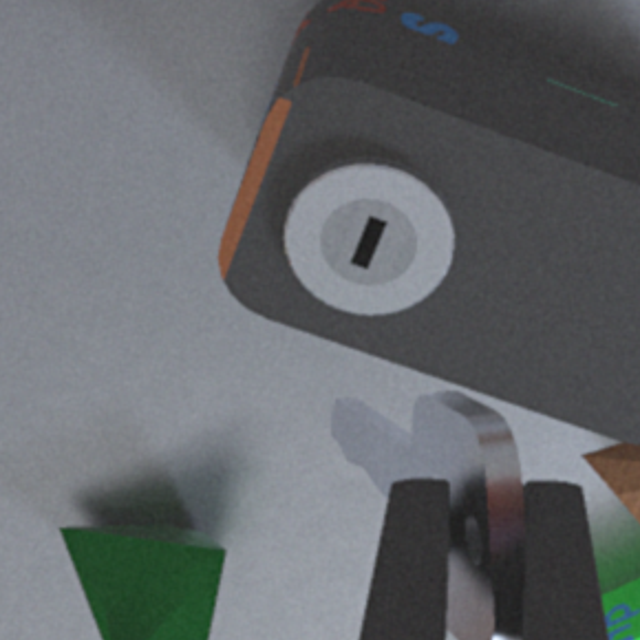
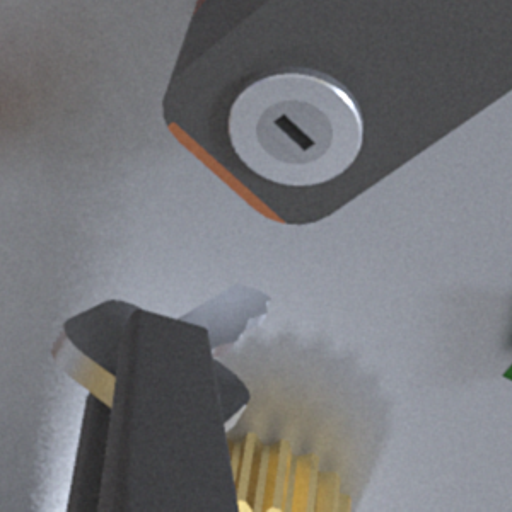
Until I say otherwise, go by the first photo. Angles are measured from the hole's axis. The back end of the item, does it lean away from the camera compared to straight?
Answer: No
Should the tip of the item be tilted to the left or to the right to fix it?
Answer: The tip should be tilted to the right.
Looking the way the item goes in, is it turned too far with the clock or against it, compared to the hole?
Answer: Against it
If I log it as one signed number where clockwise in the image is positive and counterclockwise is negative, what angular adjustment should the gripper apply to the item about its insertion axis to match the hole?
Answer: 21°
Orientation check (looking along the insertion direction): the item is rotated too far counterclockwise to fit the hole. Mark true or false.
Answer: True
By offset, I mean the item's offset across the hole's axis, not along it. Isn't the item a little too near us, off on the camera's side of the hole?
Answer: Yes
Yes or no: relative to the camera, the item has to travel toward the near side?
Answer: No
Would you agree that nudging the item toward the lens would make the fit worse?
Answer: Yes
